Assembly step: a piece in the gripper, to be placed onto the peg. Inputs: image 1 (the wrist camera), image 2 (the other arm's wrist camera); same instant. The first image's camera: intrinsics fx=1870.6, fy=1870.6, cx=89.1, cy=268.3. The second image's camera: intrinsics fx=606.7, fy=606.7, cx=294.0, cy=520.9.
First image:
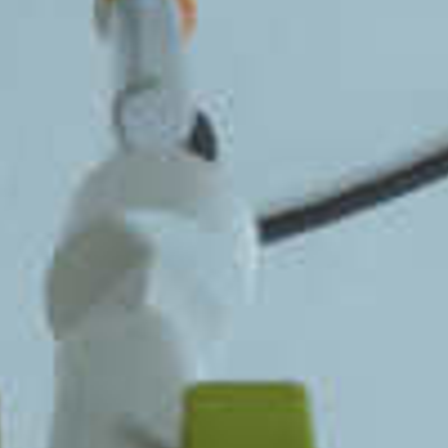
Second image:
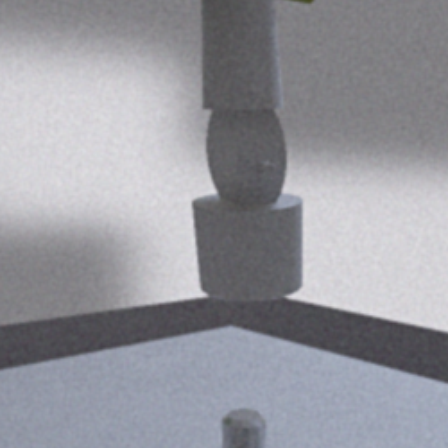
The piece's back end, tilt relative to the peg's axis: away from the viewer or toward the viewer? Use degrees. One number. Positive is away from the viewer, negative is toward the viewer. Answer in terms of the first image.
-0.8

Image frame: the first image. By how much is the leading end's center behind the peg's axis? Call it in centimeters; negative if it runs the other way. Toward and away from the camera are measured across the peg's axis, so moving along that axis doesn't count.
0.17
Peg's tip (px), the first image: x=153, y=119
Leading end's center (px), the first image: x=160, y=235
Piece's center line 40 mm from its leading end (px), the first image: x=120, y=428
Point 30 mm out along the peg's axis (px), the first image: x=161, y=228
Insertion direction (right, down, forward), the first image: [0.00, -0.46, 0.89]
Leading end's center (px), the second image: x=251, y=286
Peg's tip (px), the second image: x=244, y=414
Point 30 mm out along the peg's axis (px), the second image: x=244, y=276
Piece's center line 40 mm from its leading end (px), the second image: x=239, y=38
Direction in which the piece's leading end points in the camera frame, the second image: [0.01, 0.80, 0.60]
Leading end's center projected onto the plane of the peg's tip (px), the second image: x=250, y=415
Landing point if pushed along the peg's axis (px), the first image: x=152, y=132

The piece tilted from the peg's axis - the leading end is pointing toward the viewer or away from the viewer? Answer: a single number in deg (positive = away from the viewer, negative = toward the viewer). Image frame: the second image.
6.4

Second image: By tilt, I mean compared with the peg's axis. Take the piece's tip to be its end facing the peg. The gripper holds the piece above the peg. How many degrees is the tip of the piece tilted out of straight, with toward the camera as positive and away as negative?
-6.4°
